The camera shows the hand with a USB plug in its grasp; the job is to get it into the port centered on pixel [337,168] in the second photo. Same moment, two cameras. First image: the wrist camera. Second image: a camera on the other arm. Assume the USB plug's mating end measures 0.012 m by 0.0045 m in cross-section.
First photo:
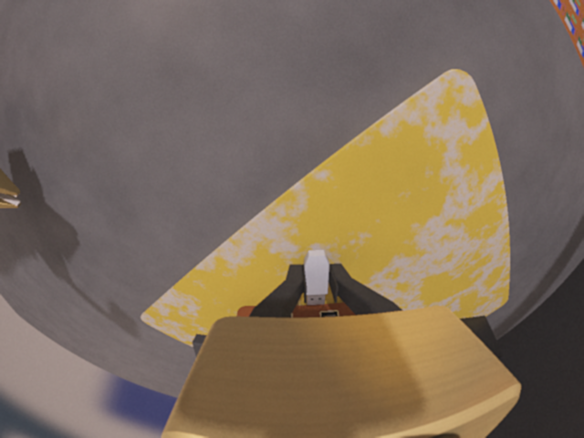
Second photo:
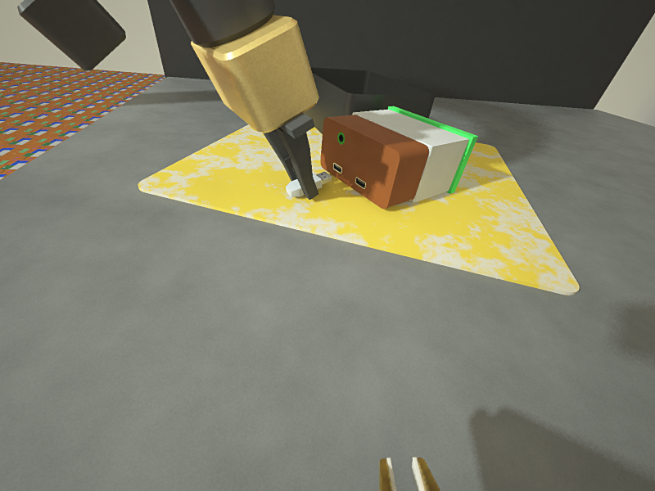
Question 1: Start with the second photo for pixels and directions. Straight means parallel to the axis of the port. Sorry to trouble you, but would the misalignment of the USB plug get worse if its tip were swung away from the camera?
No
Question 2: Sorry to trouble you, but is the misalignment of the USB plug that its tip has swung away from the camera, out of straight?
No
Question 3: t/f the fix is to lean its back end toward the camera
true
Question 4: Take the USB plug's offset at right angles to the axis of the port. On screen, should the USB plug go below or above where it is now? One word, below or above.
above
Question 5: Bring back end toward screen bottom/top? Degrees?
Toward screen top, 8°
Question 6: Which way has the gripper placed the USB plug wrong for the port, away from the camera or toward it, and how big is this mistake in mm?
Toward the camera, 9.4 mm.
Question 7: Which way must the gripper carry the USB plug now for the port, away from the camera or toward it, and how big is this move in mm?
Away from the camera, 9.4 mm.
